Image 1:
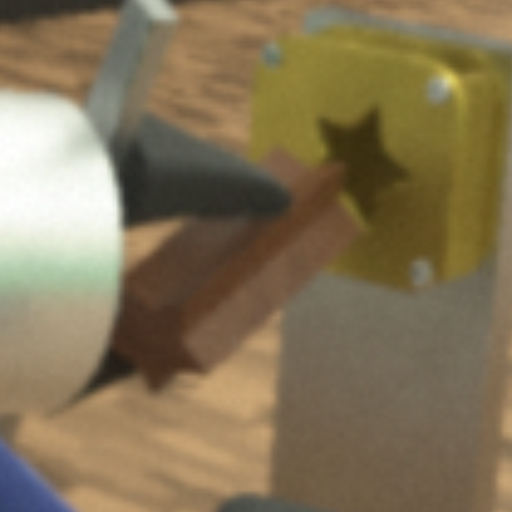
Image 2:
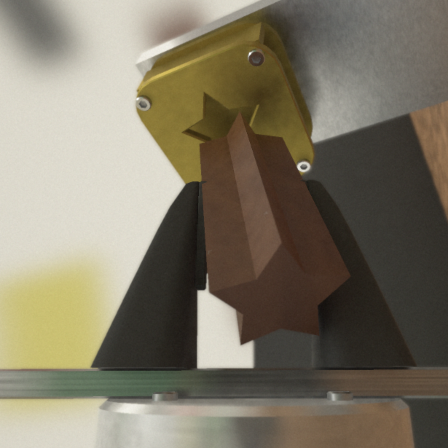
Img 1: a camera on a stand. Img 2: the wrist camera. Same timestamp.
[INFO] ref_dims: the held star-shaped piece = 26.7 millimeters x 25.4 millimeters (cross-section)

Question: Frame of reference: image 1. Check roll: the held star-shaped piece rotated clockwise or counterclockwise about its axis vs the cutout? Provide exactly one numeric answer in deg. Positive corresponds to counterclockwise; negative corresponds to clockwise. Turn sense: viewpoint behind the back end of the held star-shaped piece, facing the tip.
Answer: -23
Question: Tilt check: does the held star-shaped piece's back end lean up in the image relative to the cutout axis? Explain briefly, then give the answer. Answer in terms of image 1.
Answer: Tip at (310, 199)
50 mm back along its center line: (193, 302)
If it were straight, that would be at (175, 239)
The difference has a component of 65.8 px down in the image
At about 4.88 px/mm, that's 65.8 / 4.88 = 13.5 mm
Its back end leans asin(13.5 / 50) = 16° that way, so its tip points up in the image
=> No
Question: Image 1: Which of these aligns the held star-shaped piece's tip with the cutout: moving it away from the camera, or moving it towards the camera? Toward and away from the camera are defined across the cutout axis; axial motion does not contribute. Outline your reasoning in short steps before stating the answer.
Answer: Image 1: tip at (310, 199), cutout at (355, 165)
Image 2: tip at (241, 152), cutout at (225, 130)
Let g be the gap along the axis, d the offset away from image 1's camera, and s the offset downward in image 1
s ≈ 4.3 mm
In image 1 it looks 11.4 mm out along the axis: 0.56 g + 0.83 d - 0.01 s = 11.4
In image 2 it looks 6.7 mm across the axis (right is positive): 0.88 d + 0.47 s = 6.7
Solving: g = 12.6 mm, d = 5.3 mm
=> Towards
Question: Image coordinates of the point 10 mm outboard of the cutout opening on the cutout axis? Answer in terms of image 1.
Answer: (330, 172)
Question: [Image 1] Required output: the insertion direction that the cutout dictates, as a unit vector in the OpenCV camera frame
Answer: [0.60, -0.19, 0.78]
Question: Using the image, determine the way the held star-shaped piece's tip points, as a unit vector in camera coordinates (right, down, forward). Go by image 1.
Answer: [0.52, -0.45, 0.73]
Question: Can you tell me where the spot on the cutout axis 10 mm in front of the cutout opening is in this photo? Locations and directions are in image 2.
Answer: (221, 147)
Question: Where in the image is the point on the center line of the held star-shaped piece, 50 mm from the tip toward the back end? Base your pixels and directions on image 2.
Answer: (266, 247)
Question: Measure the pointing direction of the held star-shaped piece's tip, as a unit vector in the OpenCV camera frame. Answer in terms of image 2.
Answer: [-0.13, -0.54, 0.83]
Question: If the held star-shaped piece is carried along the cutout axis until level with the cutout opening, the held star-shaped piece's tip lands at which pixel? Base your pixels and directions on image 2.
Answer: (244, 131)
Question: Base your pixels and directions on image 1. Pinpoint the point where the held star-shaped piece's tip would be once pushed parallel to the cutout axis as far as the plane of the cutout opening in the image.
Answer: (341, 189)
